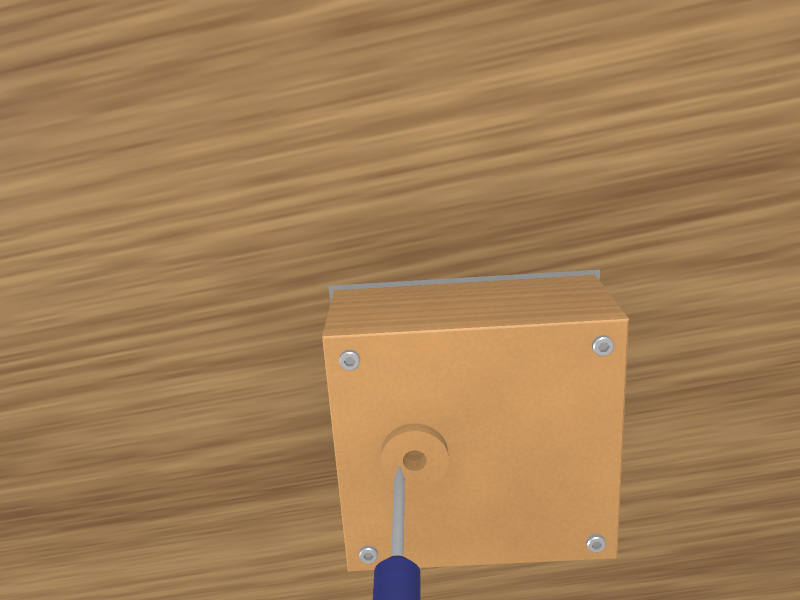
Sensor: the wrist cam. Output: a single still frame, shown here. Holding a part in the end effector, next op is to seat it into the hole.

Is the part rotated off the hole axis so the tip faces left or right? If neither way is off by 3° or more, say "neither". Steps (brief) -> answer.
Tip at (399, 466)
30 mm back along its center line: (396, 585)
If it were straight, that would be at (399, 558)
The difference has a component of 2.8 px left
At about 5.36 px/mm, that's 2.8 / 5.36 = 0.5 mm
Its rear end leans asin(0.5 / 30) = 1° that way, so its tip points right
Final answer: neither

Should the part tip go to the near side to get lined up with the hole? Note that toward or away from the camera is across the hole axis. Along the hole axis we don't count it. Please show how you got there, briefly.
Tip at (399, 466), hole at (414, 460)
Gap along the axis ≈ 0.2 mm
Pushed straight in, it lands at (399, 466)
Its miss has a component of 5.3 px to the far side
Scale that way ≈ 3.87 px/mm
Offset = 5.3 / 3.87 = 1.4 mm
Final answer: yes

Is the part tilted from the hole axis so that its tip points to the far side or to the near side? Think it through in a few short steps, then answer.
Tip at (399, 466)
30 mm back along its center line: (396, 585)
If it were straight, that would be at (399, 558)
The difference has a component of 30.0 px to the far side
At about 4.34 px/mm, that's 30.0 / 4.34 = 6.9 mm
Its rear end leans asin(6.9 / 30) = 13° that way, so its tip points to the near side
Final answer: near side
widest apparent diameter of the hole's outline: 24 px
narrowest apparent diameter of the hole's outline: 20 px
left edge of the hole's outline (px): (402, 460)
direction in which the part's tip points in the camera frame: [0.02, -0.55, 0.83]
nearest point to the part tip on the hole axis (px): (414, 461)
